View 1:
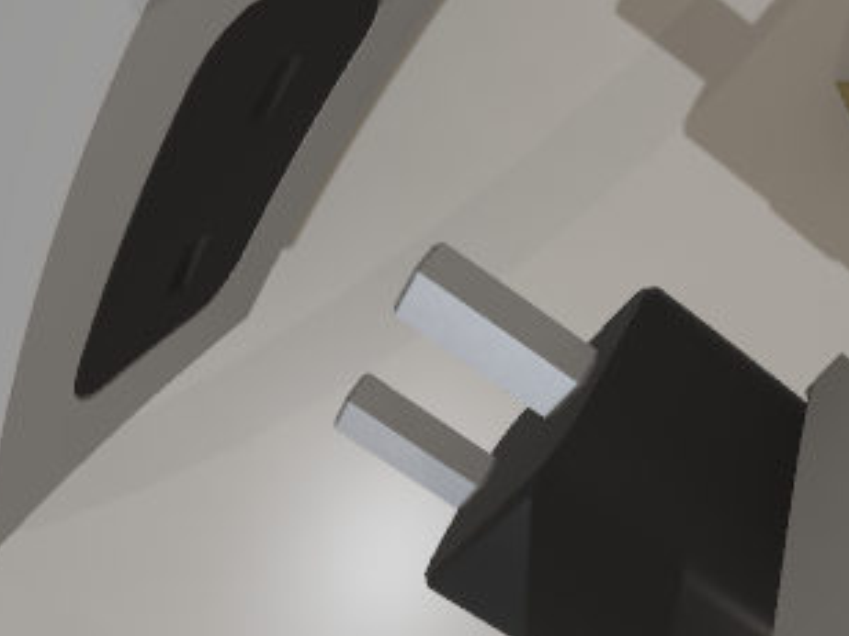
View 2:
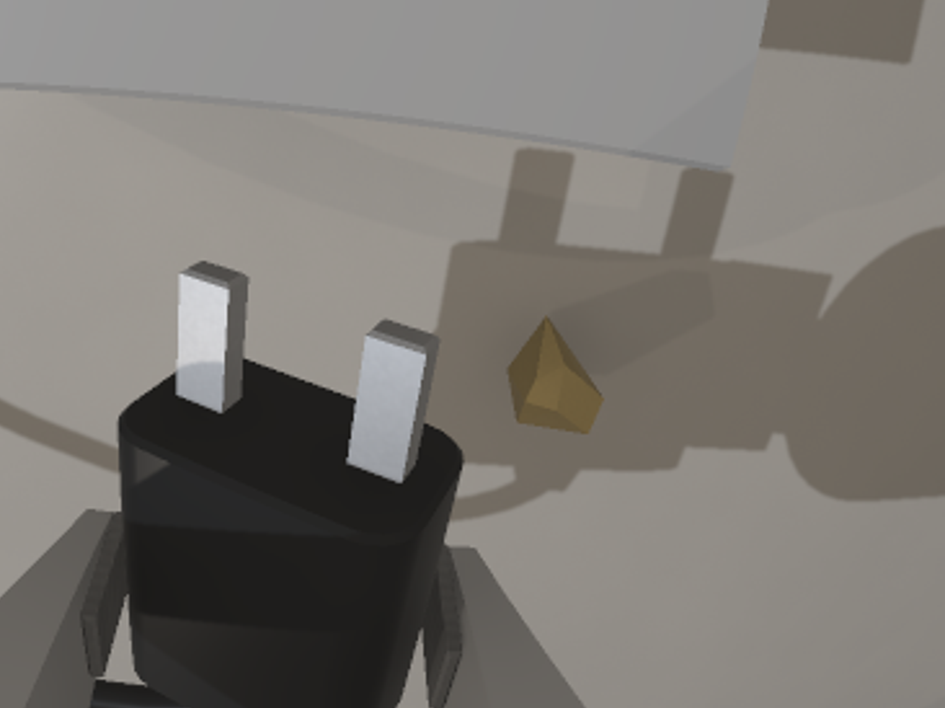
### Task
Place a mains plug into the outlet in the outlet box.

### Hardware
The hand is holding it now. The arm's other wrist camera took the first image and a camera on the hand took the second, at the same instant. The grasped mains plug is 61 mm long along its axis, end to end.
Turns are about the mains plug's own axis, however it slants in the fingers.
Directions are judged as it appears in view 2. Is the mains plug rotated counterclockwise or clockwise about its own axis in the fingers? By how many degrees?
clockwise, 26°
